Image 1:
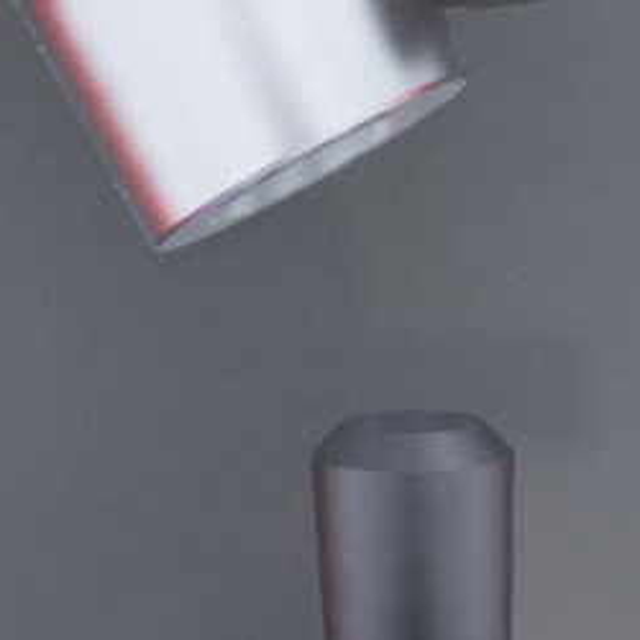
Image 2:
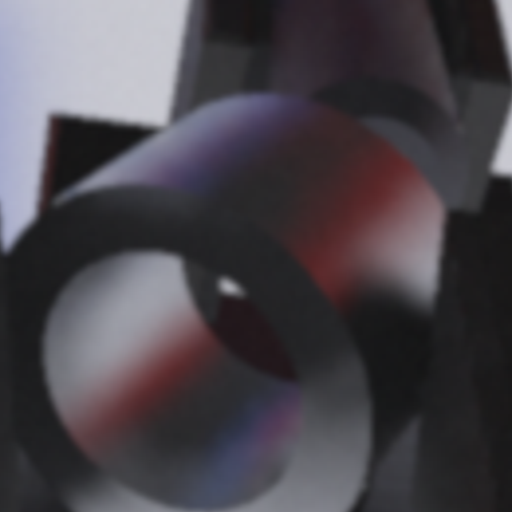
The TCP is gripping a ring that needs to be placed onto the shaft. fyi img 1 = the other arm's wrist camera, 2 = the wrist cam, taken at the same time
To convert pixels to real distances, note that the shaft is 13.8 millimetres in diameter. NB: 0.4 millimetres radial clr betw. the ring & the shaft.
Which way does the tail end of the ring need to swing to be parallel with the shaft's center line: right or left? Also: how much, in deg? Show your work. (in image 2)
Leading end at [291, 273]
10 mm back along its center line: [214, 345]
If it were straight, that would be at [295, 364]
The difference has a component of 78.5 px left
At about 18.92 px/mm, that's 78.5 / 18.92 = 4.1 mm
Its tail end leans asin(4.1 / 10) = 24° that way, so its leading end points right
So: Right, 24 degrees

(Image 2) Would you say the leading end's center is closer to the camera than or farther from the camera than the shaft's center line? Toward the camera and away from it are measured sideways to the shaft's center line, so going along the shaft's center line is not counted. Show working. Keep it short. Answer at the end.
Image 2: leading end at [291, 273], shaft at [369, 185]
Image 1: leading end at [311, 168], shaft at [411, 421]
Let g be the gap along the axis, d the offset away from image 2's camera, and s the offset to the right in image 2
s ≈ -5.3 mm
In image 2 it looks 4.4 mm out along the axis: 0.44 g + 0.9 d + 0.05 s = 4.4
In image 1 it looks 14.7 mm out along the axis: 0.99 g - 0.15 d + 0.04 s = 14.7
Solving: g = 14.8 mm, d = -2.0 mm
So: Closer

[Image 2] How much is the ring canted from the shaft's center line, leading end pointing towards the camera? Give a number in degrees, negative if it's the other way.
-7
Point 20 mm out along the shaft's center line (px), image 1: [400, 66]
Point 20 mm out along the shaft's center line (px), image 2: [391, 339]
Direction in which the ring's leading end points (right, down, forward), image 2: [0.37, -0.38, 0.85]
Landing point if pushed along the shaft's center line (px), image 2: [286, 165]
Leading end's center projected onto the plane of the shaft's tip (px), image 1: [327, 420]

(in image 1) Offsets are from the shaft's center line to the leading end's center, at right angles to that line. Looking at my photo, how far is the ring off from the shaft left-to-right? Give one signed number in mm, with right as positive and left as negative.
-5.6 mm

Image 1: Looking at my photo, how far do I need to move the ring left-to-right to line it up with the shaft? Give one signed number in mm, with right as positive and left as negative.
+5.6 mm
